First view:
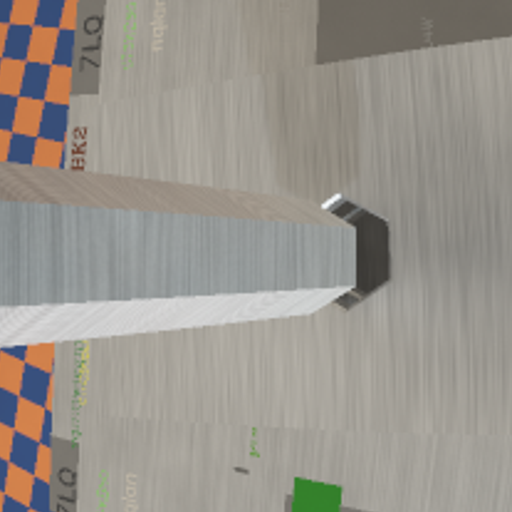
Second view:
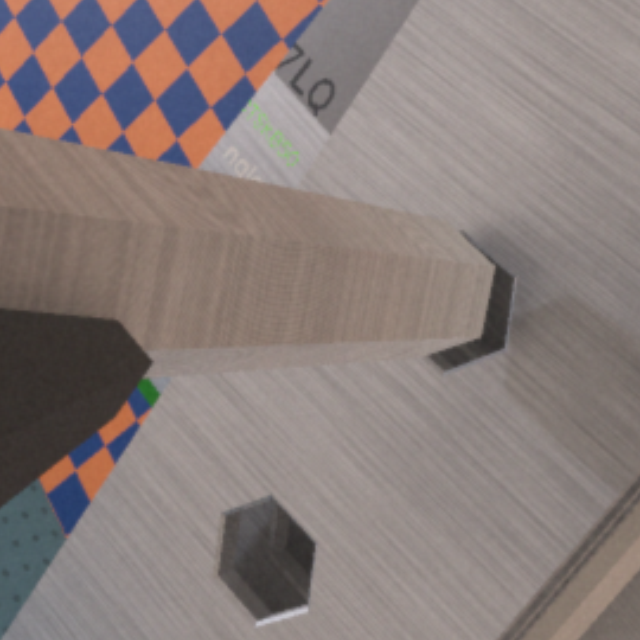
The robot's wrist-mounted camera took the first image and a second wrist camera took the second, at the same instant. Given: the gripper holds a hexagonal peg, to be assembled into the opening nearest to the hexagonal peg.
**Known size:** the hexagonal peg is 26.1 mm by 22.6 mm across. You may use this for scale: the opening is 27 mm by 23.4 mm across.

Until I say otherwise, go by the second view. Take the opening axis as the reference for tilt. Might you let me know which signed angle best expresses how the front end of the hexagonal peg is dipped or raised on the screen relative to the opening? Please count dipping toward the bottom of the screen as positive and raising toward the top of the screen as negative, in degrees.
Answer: +2°
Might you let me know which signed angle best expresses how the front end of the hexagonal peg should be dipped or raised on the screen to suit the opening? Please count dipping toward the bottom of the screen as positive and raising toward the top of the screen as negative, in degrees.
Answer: -2°
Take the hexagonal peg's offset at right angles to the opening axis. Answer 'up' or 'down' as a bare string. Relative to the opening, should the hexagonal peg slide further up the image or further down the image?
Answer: down
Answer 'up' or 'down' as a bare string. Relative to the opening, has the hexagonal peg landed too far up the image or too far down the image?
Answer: up
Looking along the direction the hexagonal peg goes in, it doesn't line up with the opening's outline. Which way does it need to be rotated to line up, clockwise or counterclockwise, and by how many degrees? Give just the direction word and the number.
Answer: counterclockwise 3
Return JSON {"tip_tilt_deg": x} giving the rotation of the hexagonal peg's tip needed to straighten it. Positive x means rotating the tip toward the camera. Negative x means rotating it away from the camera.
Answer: {"tip_tilt_deg": 2}
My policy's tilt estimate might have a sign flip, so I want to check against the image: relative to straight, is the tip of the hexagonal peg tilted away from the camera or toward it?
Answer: The tip is tilted away from the camera.
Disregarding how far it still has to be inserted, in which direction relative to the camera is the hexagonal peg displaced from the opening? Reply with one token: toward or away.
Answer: toward
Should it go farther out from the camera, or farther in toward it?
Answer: Farther out from the camera, 1 mm.
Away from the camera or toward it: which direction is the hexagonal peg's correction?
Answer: Away from the camera.
